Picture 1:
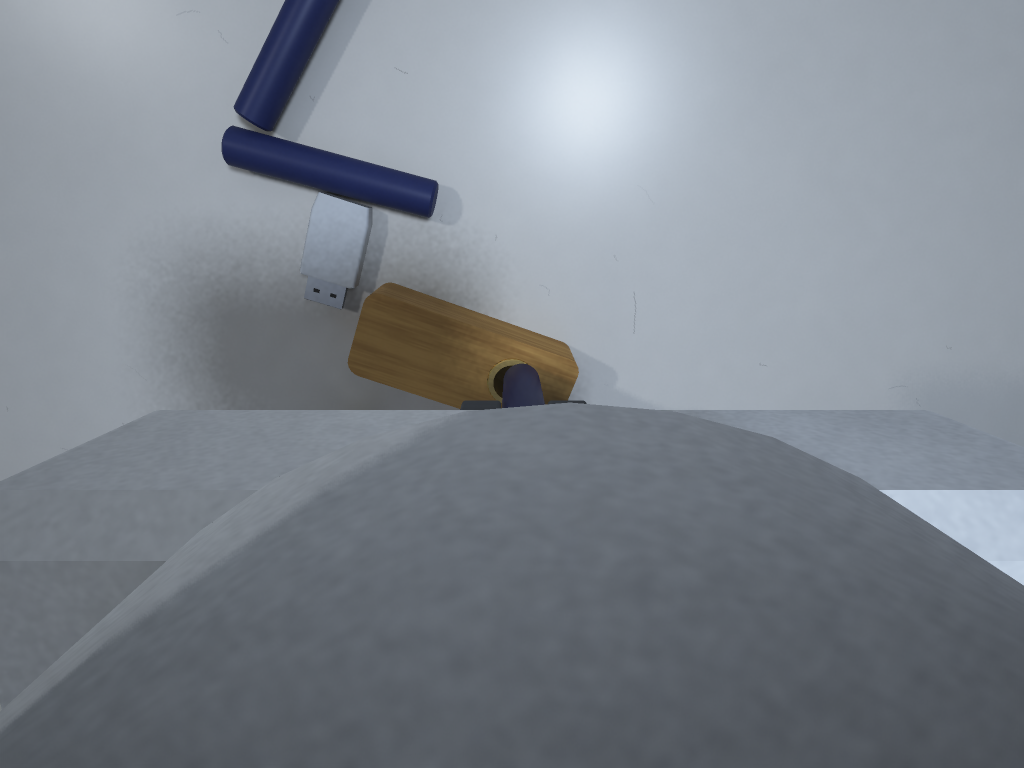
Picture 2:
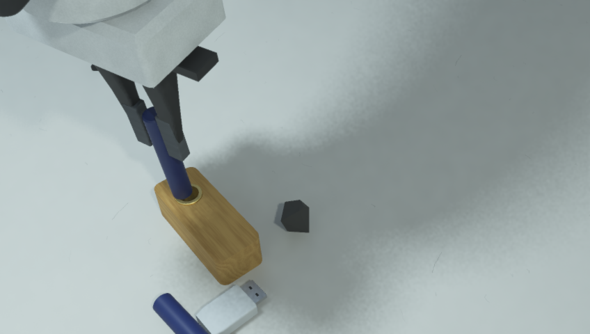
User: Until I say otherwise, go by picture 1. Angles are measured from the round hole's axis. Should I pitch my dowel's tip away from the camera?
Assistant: No.

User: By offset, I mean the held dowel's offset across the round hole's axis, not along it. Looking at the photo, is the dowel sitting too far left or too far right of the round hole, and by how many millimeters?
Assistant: Too far right, 3.5 mm

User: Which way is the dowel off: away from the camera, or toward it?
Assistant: toward

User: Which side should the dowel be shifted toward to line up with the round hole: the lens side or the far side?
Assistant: the far side

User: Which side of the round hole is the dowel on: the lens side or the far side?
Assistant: the lens side
